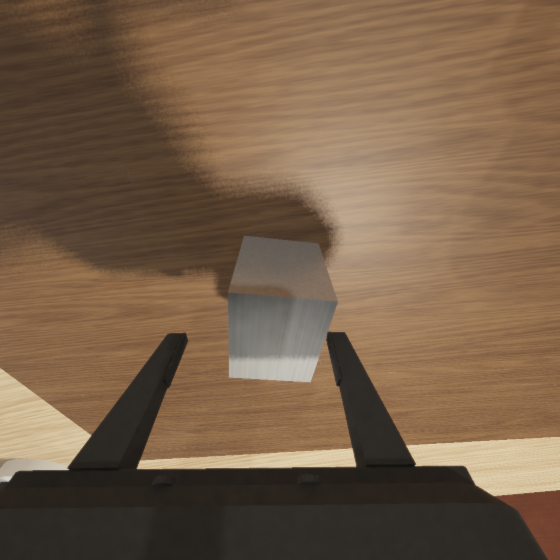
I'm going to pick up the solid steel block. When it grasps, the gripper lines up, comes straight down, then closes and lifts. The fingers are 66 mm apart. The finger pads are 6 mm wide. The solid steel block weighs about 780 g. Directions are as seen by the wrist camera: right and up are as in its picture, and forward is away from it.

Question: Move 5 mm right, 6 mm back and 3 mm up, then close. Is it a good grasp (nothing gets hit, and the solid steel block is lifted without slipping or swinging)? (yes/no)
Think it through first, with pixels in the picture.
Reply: Open fingertips: (193, 332) and (341, 331)
Their height above the table: 42 mm
Way in: clear.
The fingers overlap it by 7 mm from their tips.
Width at the pads: 40 mm
Once gripped, the pads press on it about 5° from head-on.
Weight: about 780 g
Center of mass: (276, 306), 1 mm horizontally from the middle of where it's gripped
The pads can hold that.
Answer: yes
